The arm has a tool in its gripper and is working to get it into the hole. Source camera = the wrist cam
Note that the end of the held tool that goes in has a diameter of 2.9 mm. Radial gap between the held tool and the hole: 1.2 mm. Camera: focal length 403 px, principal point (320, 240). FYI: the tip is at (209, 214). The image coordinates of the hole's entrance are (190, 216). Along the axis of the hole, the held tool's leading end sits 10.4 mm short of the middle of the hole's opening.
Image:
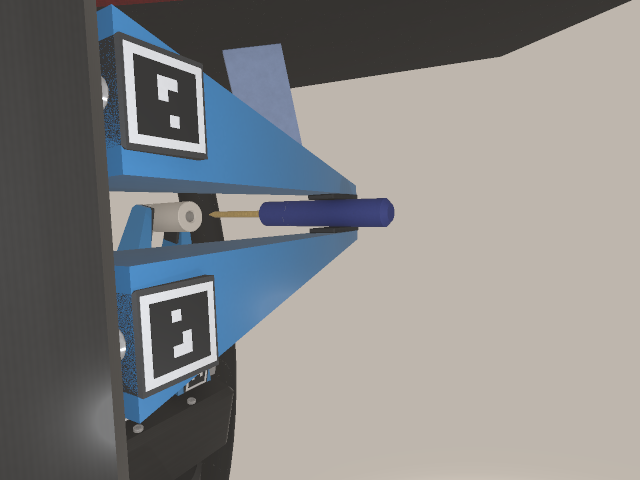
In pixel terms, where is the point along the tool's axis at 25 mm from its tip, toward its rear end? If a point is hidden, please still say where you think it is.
(247, 214)

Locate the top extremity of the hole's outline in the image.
(190, 211)

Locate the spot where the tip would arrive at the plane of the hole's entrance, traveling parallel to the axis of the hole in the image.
(194, 215)

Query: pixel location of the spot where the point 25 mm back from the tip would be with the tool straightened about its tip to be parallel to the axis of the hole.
(248, 212)

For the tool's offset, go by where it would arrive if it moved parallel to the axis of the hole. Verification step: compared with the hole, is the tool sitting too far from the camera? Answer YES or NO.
YES

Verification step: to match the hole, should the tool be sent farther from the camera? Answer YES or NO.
NO

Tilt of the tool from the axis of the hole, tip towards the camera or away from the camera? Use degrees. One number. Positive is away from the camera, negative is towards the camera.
1

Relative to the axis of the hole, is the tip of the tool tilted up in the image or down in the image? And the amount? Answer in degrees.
1 degree up

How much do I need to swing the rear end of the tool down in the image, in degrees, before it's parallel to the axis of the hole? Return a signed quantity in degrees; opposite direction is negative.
-1
